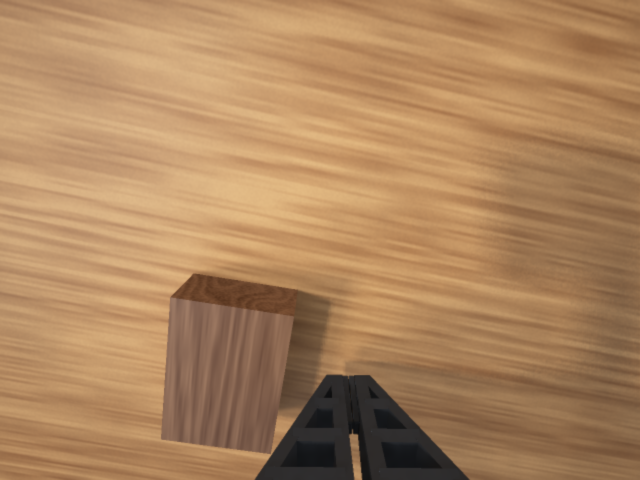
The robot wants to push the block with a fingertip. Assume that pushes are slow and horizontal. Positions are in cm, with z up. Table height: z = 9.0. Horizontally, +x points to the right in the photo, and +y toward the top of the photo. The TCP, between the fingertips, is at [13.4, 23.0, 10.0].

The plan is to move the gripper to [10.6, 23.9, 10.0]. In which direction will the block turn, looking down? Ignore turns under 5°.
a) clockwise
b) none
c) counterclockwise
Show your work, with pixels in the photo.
The push goes from [347, 380] to [252, 355].
In the photo, it goes mostly left.
The center of mass is at [231, 362].
The push's line passes above the center of mass.
Pushing left, above the center of mass, turns it counterclockwise.
Answer: c
